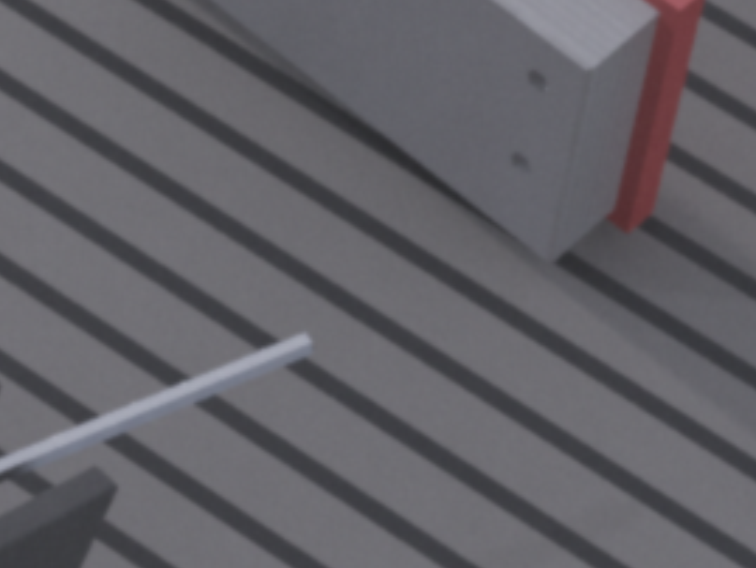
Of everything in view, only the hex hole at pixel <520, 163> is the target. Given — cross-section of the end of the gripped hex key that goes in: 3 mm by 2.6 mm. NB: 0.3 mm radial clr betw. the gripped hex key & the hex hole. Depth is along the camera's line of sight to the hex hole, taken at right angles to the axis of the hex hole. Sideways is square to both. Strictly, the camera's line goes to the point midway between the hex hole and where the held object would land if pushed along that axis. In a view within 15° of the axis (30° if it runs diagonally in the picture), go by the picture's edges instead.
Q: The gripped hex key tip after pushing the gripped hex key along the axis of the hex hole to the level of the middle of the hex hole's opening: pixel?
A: (543,143)
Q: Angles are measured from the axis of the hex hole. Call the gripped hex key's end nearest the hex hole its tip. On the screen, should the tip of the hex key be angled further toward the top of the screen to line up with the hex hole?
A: Yes
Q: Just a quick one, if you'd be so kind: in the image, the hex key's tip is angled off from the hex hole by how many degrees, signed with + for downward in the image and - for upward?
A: +16°
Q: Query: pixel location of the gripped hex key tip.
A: (308,343)
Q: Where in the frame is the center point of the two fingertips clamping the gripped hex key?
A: (26,479)
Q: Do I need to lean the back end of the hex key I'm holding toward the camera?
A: Yes.
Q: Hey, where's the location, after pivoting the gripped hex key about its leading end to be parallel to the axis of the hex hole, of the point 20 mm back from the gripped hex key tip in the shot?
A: (195,439)
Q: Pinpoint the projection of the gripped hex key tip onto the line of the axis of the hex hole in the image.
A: (286,362)
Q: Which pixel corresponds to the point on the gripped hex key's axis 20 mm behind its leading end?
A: (164,402)
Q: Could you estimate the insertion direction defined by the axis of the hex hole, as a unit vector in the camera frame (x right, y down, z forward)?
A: [0.68, -0.50, 0.53]
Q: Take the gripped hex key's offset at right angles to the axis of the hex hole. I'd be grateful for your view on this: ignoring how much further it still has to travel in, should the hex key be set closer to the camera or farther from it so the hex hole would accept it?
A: farther
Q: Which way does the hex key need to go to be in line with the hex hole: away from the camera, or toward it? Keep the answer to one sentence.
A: It needs to go away from the camera.
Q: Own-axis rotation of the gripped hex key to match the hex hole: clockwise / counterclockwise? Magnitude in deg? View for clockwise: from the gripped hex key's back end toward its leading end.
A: Can't tell exactly from this view: probably between 39° clockwise and 13° counterclockwise. I'd look again from closer, or from another side.
